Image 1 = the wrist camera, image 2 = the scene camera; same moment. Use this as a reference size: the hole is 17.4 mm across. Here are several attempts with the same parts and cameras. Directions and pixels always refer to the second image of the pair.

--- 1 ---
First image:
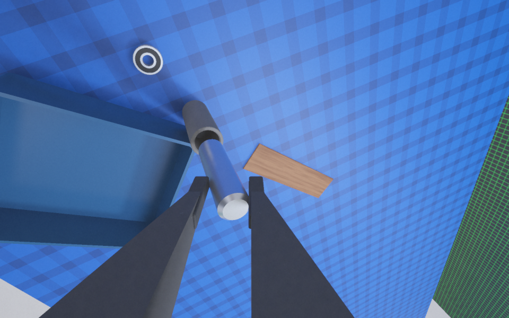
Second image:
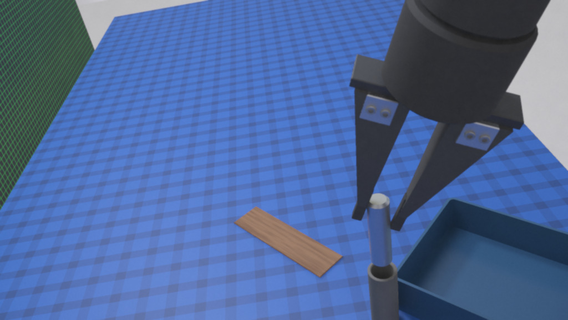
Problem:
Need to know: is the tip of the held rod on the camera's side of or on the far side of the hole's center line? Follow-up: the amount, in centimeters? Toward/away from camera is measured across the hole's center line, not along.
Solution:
0.0 cm

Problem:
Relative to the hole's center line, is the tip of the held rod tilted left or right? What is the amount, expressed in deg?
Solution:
0°
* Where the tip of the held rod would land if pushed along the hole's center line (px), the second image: (382, 270)
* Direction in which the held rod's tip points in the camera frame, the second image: [0.15, 0.81, 0.57]
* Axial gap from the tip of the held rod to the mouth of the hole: 1.1 cm

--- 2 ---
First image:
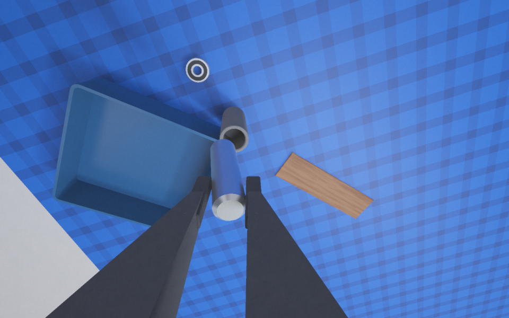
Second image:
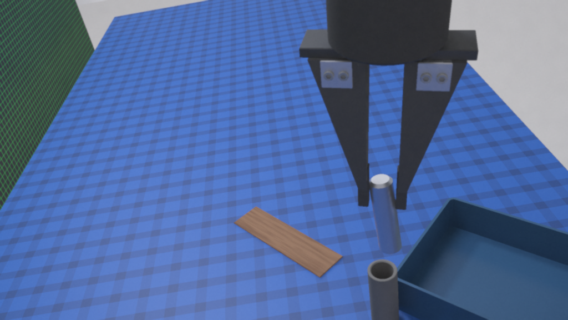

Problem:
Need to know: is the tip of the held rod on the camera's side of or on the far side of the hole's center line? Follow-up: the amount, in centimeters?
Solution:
0.5 cm to the camera's side

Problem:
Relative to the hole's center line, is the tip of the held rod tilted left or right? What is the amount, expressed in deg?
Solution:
5° right
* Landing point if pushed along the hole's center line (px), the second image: (391, 275)
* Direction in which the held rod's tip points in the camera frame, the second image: [0.22, 0.85, 0.48]
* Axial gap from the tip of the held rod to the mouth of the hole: 2.8 cm
